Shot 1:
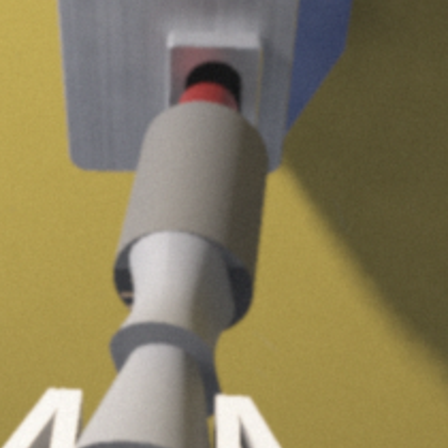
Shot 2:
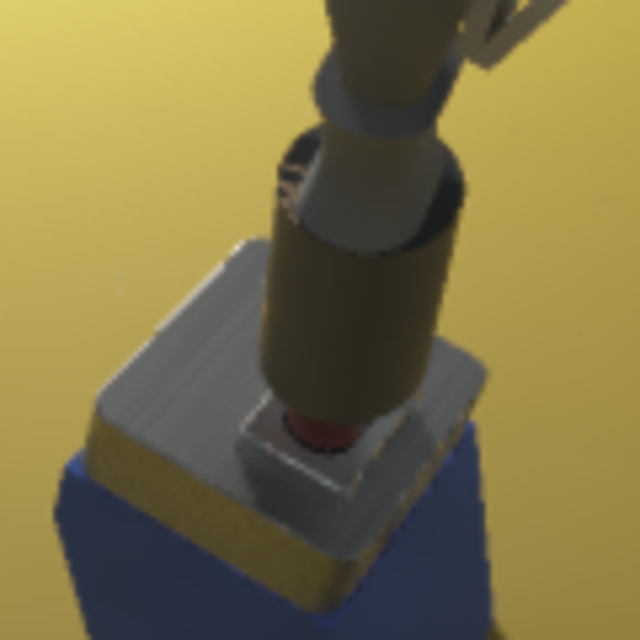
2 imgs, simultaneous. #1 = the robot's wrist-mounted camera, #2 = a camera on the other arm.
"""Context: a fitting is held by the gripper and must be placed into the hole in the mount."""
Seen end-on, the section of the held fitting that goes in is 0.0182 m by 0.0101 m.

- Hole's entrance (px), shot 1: (212, 105)
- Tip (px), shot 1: (212, 122)
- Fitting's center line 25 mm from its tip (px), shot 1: (194, 220)
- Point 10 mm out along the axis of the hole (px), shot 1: (212, 137)
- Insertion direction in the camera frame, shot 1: [0.02, -0.69, 0.73]
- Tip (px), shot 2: (335, 399)
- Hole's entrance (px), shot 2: (336, 406)
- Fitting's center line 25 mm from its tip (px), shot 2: (357, 267)
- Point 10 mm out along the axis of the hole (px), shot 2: (355, 356)
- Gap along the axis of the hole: 2.9 mm
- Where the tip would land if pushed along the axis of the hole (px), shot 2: (330, 414)
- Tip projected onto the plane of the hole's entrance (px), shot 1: (212, 113)

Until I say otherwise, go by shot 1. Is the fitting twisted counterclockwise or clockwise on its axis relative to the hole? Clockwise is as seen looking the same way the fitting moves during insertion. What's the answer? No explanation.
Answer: Counterclockwise

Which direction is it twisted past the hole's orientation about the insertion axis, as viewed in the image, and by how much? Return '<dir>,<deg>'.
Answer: counterclockwise,11

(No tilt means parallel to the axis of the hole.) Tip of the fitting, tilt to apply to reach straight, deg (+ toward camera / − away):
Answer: -5°

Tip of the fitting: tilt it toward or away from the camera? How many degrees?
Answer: Away, 5°

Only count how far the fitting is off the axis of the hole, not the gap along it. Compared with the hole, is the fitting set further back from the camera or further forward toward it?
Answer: Further back

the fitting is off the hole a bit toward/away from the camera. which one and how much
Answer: away, 1.7 mm

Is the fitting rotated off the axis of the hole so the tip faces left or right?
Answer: Right

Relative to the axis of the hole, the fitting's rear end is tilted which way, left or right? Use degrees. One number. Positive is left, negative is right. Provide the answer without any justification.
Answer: 7

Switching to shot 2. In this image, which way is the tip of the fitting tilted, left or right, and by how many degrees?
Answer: Right, 7 degrees

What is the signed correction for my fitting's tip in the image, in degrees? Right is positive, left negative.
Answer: -7°
